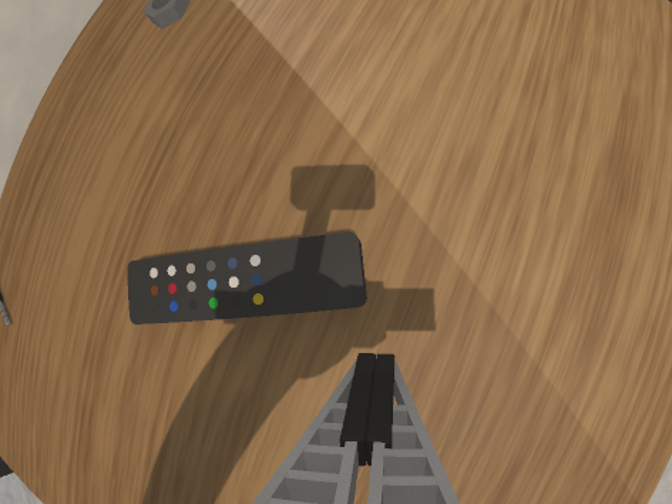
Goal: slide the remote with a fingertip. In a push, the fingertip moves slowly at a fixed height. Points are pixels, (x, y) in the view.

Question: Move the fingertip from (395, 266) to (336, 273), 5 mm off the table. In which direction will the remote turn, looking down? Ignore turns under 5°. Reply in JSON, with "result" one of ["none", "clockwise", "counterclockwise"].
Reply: {"result": "none"}
